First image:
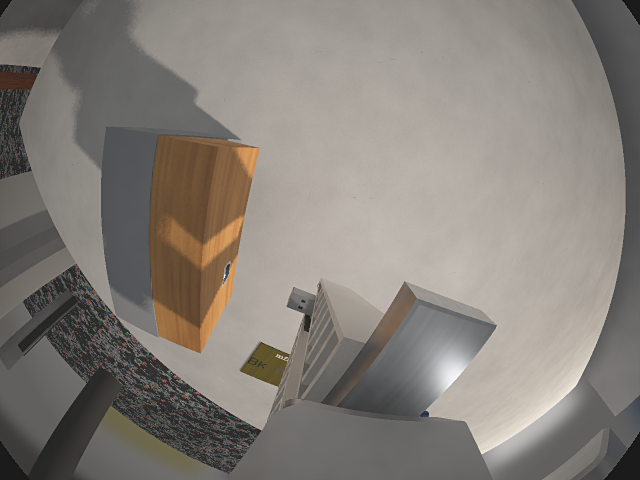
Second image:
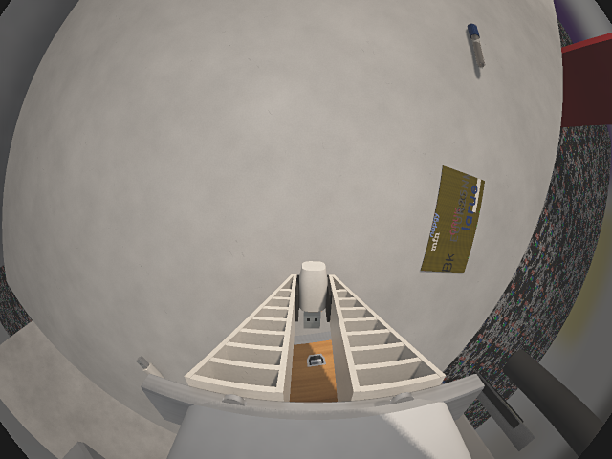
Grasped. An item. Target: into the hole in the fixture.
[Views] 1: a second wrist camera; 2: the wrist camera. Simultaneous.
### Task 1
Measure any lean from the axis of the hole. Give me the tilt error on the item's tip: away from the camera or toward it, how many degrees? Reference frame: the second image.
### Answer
Away from the camera, 3°
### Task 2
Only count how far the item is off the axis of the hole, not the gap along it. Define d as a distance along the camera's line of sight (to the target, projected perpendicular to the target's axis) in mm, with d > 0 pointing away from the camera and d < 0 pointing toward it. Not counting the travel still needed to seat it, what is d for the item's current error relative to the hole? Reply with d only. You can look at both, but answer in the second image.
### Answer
-4
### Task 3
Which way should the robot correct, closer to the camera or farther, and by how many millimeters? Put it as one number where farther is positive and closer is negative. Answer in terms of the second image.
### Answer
+4 mm
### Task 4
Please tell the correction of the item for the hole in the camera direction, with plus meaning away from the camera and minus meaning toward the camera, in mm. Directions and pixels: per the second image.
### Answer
+4 mm
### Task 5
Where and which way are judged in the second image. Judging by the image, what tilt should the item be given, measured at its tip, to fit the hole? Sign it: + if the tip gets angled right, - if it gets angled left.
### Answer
7°
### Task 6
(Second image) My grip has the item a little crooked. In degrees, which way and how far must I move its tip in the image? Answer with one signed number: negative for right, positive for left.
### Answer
-7°
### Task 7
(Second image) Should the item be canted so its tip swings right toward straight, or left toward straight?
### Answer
Right
